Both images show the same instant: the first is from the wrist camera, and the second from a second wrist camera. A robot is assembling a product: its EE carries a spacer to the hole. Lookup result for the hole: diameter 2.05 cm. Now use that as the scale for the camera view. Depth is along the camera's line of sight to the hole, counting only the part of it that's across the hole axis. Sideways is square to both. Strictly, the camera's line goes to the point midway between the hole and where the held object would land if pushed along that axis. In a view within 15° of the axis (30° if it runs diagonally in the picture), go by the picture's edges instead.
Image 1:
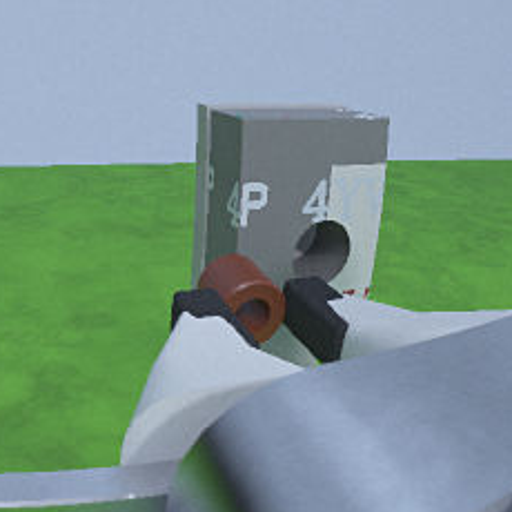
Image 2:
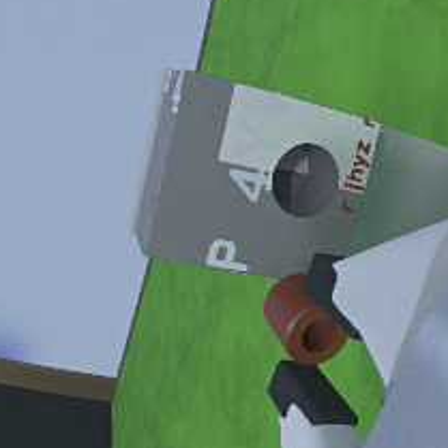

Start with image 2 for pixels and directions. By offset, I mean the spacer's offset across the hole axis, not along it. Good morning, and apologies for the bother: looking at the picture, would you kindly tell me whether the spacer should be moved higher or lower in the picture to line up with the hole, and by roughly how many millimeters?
Higher, by 32.7 mm
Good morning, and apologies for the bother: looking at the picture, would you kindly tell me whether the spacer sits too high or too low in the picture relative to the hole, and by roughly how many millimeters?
Too low, by 32.7 mm
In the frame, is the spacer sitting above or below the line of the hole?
Below
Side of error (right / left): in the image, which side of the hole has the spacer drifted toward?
Left
